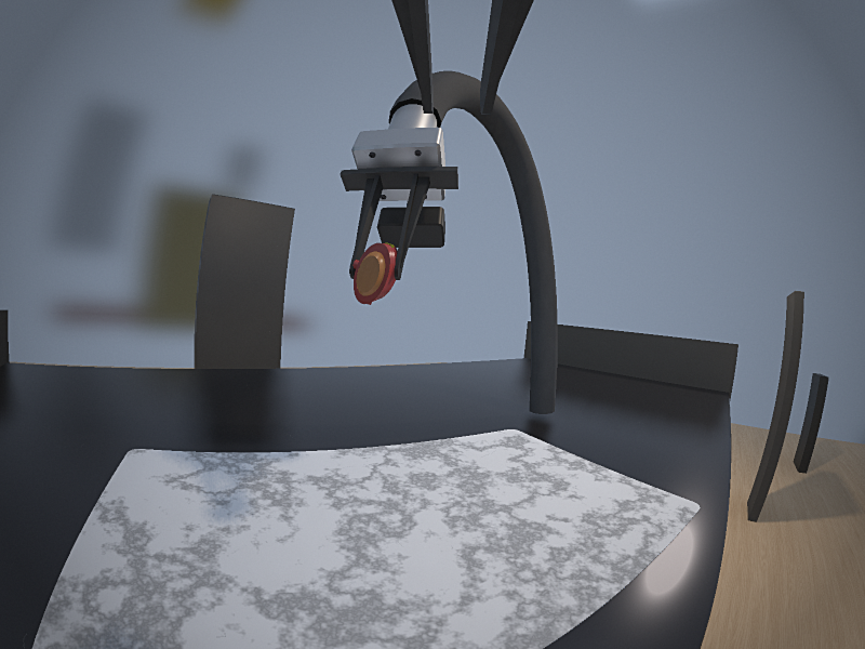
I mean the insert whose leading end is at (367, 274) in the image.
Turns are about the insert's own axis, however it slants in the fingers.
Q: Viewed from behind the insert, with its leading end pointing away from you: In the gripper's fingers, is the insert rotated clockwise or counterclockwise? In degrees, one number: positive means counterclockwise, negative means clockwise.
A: 18
